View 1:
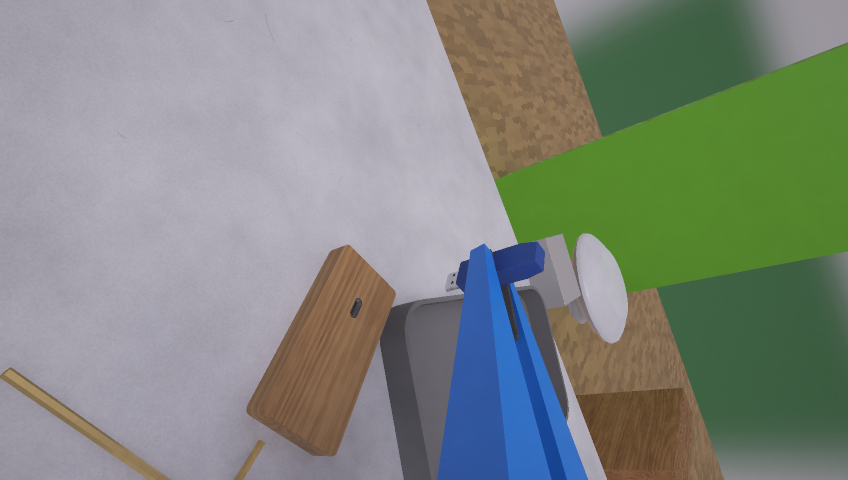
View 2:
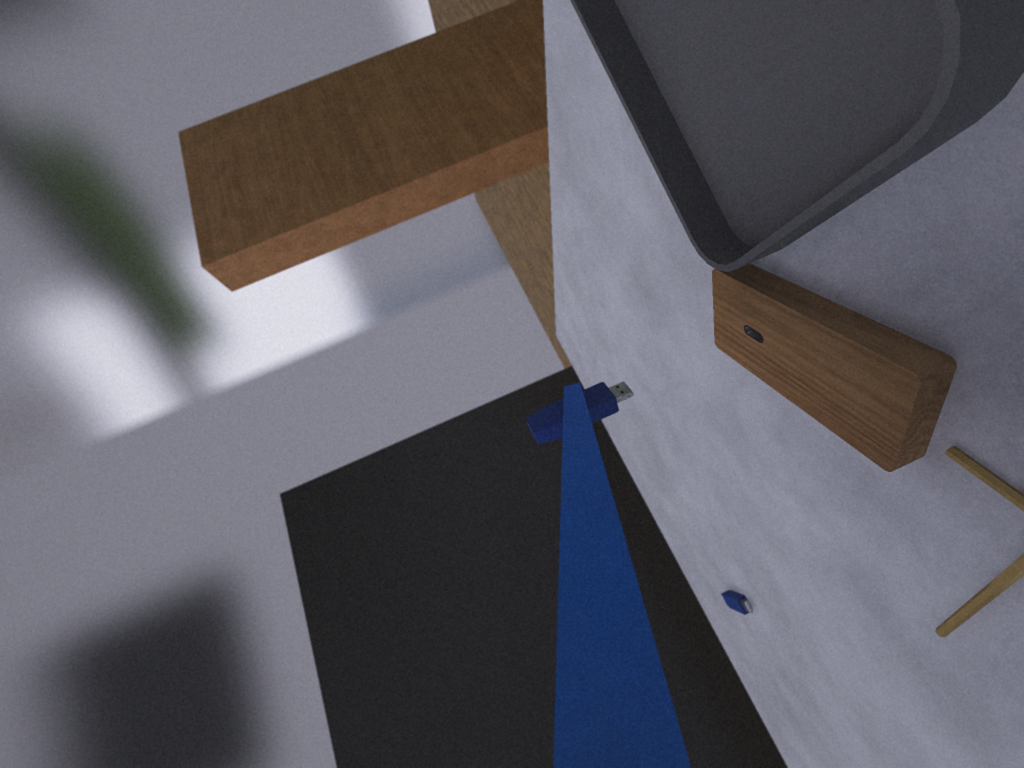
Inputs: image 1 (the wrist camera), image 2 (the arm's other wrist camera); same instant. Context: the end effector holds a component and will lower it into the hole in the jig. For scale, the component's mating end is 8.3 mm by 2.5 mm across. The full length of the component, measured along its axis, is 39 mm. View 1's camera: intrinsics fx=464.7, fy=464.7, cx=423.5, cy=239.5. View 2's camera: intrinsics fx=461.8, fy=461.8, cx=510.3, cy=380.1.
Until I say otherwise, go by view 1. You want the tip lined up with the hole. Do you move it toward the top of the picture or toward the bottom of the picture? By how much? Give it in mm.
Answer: 0.7 mm down
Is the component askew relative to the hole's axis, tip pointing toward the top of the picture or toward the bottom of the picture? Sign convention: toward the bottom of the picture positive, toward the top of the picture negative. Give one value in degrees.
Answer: 1
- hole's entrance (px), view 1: [356, 307]
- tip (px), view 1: [448, 282]
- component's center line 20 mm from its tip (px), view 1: [492, 269]
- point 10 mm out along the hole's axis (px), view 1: [372, 303]
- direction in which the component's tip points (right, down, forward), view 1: [-0.77, 0.28, 0.56]
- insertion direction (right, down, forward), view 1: [-0.78, 0.26, 0.57]
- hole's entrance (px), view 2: [753, 333]
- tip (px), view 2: [628, 388]
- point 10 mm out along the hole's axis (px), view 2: [729, 344]
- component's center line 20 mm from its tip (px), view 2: [578, 410]
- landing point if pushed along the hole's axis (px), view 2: [751, 333]
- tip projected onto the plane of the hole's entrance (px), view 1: [356, 306]
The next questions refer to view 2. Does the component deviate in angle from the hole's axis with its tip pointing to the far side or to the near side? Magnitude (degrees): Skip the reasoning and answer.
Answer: 1 degree to the near side
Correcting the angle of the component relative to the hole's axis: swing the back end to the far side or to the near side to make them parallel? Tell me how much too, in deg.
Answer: 1 degree to the near side
